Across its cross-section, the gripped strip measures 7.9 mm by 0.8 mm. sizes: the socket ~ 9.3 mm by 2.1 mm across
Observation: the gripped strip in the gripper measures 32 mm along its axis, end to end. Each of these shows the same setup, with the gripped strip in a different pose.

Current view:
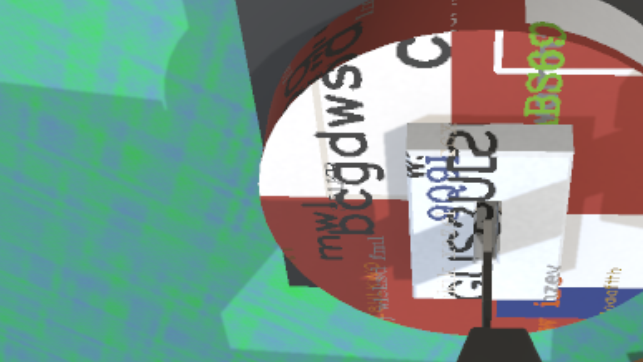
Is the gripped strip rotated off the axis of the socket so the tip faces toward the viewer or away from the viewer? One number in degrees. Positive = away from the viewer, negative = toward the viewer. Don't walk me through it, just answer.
0
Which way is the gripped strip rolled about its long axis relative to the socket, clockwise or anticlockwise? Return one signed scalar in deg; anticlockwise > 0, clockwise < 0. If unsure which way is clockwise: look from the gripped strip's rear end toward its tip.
0
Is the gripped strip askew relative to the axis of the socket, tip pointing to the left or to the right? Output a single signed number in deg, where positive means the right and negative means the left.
0
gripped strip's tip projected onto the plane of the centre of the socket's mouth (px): (487, 233)
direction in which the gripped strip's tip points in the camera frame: [0.03, -0.80, 0.60]

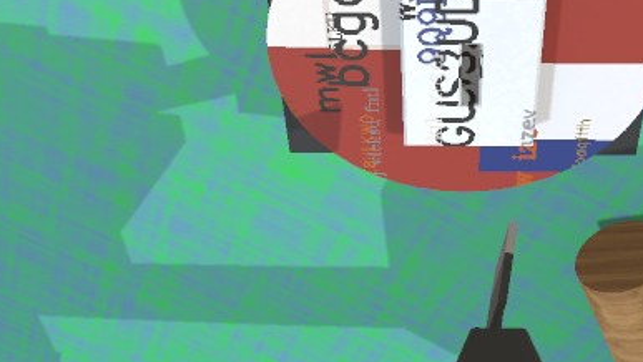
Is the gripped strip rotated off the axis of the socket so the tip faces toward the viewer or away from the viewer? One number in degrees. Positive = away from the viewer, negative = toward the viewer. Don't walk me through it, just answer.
1
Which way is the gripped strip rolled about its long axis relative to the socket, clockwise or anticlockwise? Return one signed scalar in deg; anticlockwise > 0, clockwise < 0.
-8
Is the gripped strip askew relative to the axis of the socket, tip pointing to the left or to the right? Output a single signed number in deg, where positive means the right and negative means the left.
8
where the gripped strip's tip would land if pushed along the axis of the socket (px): (500, 76)
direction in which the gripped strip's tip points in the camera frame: [0.15, -0.79, 0.60]

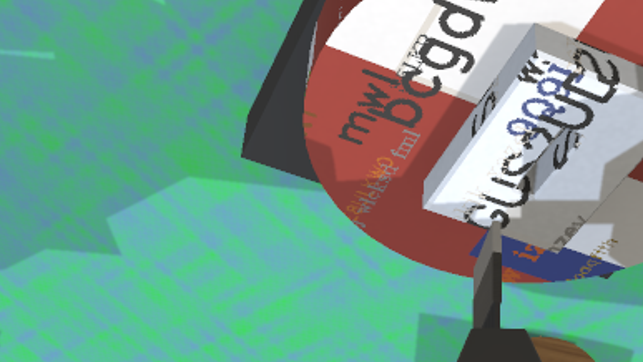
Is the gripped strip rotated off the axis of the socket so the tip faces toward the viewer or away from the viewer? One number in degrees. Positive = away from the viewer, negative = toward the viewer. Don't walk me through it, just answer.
0
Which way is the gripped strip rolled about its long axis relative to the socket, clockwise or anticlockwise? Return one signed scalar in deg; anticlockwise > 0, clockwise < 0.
14
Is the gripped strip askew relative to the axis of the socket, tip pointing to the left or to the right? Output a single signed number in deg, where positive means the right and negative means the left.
1
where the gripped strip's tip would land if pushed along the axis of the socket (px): (486, 226)
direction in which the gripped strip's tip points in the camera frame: [0.03, -0.80, 0.60]

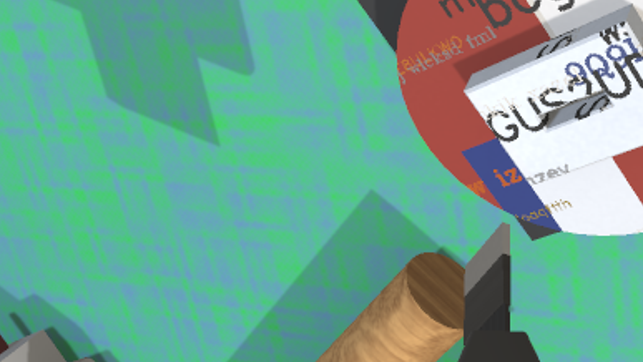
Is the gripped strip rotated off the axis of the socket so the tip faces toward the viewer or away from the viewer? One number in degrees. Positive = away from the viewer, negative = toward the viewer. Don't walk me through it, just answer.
-3
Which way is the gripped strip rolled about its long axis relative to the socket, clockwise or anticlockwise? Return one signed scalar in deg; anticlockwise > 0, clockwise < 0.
26
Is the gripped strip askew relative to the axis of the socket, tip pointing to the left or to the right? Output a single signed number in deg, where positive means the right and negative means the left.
-17
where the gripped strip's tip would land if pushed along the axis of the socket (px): (553, 82)
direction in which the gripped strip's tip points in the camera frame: [0.03, -0.80, 0.60]

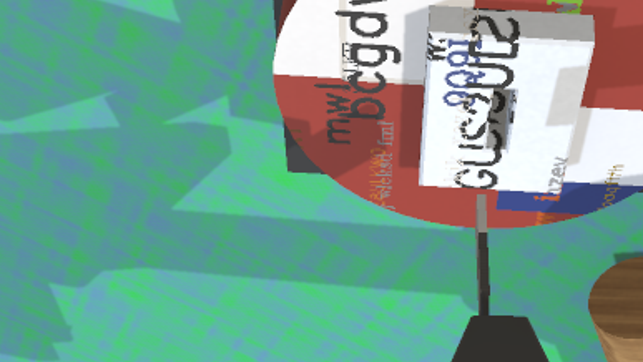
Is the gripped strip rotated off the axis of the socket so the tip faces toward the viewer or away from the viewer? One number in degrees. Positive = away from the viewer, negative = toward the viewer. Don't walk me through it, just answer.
-10
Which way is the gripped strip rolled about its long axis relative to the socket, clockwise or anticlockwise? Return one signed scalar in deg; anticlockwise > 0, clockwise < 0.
4
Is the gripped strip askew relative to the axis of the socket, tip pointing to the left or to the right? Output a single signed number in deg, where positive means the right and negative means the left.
-3
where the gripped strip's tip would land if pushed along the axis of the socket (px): (481, 119)
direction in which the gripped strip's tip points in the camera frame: [-0.02, -0.92, 0.40]

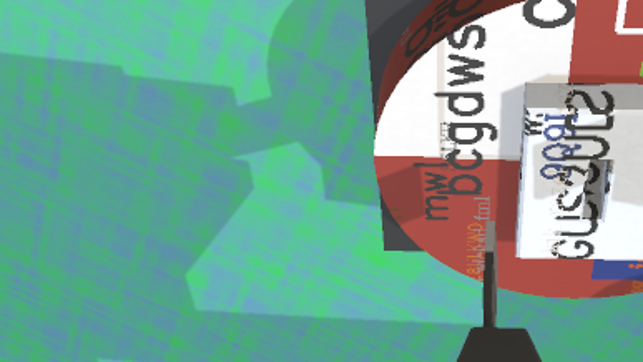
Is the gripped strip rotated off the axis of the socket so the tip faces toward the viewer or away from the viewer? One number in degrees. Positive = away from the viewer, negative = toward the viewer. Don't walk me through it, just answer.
0
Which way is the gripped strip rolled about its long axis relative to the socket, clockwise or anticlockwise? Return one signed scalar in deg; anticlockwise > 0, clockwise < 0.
4
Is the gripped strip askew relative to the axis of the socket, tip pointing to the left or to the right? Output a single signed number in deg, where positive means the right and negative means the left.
1
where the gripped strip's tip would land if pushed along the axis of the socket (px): (492, 188)
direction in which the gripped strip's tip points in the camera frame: [0.06, -0.79, 0.61]

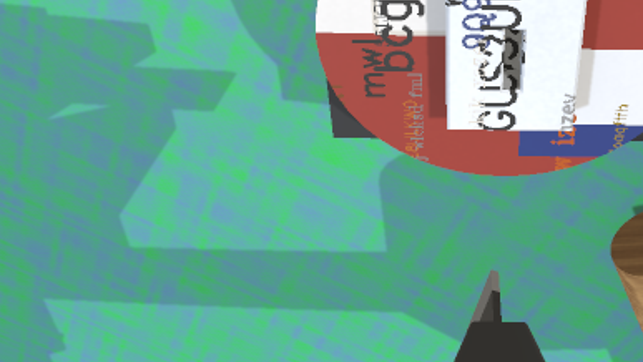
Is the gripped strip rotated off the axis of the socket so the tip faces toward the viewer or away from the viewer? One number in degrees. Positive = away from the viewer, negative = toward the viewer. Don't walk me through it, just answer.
20
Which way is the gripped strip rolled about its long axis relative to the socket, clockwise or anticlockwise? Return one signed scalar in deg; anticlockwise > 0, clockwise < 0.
-18
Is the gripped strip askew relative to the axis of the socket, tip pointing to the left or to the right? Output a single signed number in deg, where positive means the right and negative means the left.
-2
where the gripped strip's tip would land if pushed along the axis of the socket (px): (483, 100)
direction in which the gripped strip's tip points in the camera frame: [0.01, -0.54, 0.84]
